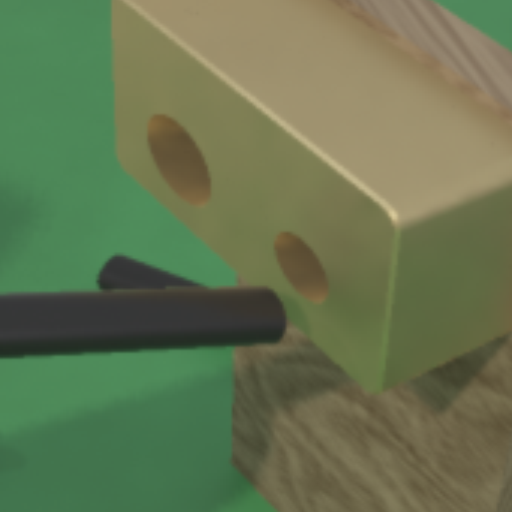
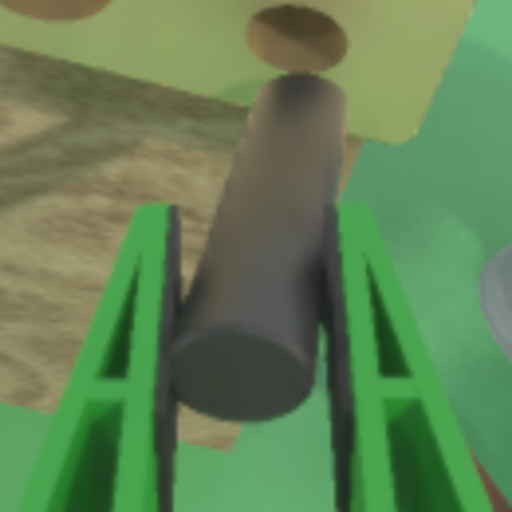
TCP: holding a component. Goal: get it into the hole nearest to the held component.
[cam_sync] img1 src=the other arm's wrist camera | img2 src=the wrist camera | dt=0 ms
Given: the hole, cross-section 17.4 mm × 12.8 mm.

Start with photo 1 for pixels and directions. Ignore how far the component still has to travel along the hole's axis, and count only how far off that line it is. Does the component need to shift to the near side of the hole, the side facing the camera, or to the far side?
near
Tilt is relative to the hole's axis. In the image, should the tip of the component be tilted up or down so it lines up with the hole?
up
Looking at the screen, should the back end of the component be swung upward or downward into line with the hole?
downward
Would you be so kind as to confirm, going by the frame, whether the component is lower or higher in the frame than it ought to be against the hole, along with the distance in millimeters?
Lower, 6.1 mm
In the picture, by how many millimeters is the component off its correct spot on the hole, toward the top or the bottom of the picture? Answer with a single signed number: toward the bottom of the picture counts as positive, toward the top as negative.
+6.1 mm
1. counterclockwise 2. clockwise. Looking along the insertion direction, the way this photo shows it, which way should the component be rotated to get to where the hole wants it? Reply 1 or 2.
2
